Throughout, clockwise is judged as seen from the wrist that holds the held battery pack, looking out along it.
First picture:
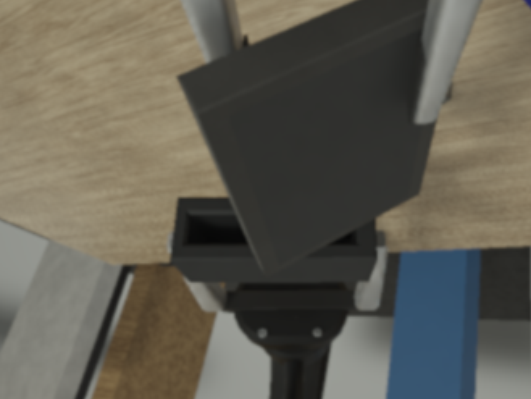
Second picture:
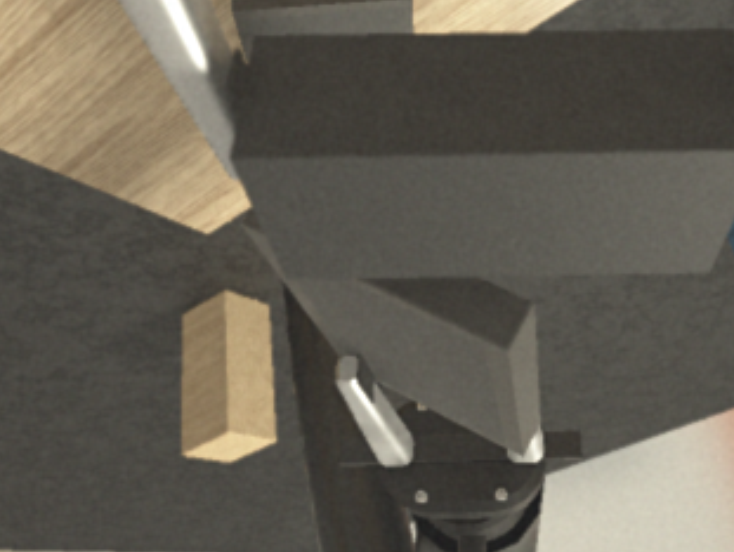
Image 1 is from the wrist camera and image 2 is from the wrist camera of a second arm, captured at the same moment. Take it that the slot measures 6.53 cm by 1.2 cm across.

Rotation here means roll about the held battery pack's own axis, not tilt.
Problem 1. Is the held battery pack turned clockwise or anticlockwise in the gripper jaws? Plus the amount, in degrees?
anticlockwise, 29 deg
